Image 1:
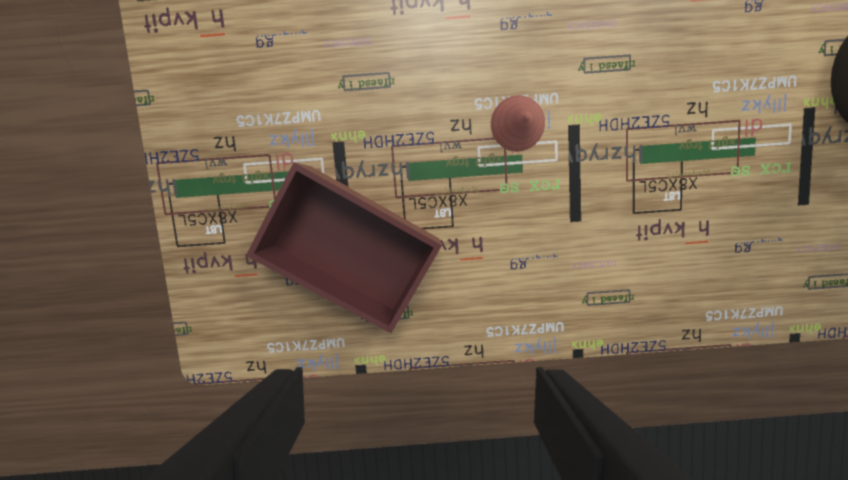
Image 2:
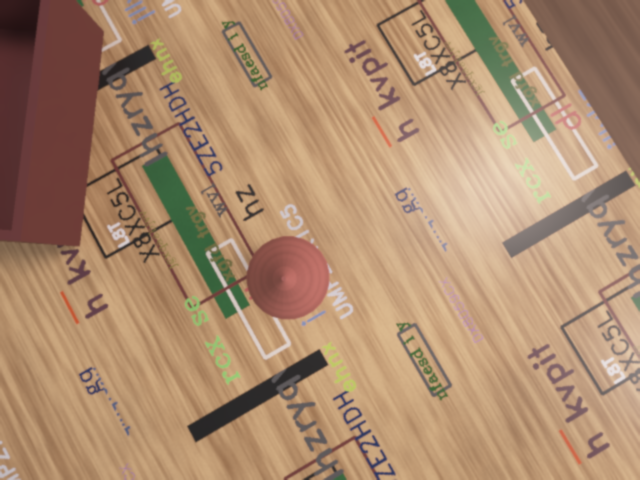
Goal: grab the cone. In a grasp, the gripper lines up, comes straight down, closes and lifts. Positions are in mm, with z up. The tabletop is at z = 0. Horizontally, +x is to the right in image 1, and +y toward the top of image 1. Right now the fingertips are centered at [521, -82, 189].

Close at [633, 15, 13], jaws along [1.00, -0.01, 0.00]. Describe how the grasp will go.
A finger hits the cone on the way in.
